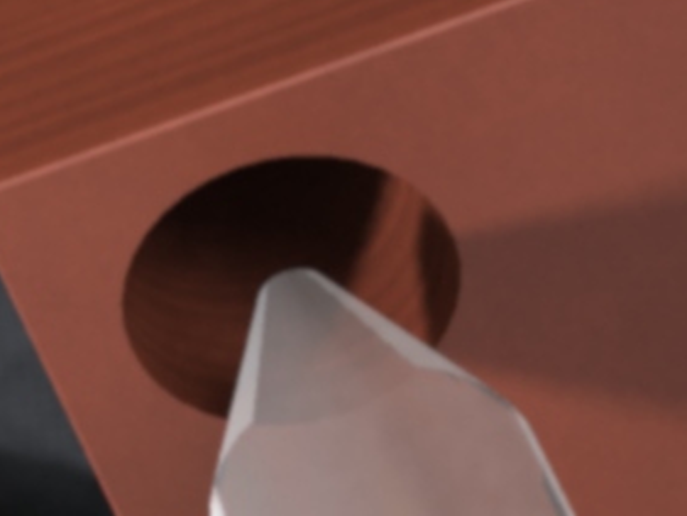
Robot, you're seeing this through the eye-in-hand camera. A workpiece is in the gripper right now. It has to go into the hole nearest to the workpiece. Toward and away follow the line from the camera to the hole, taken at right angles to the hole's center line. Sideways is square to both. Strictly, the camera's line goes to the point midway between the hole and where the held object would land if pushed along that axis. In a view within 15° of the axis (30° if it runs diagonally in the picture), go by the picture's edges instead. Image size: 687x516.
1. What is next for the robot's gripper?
It's lined up and straight, so push it straight in.

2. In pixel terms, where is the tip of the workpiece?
(295, 299)

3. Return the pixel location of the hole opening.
(290, 293)

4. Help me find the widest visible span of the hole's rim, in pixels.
342

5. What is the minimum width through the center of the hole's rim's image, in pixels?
265

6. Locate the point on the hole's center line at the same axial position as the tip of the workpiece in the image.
(291, 295)

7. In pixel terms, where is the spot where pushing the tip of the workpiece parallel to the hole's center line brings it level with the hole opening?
(295, 297)

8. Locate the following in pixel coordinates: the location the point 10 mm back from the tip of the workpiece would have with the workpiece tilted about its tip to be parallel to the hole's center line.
(333, 391)
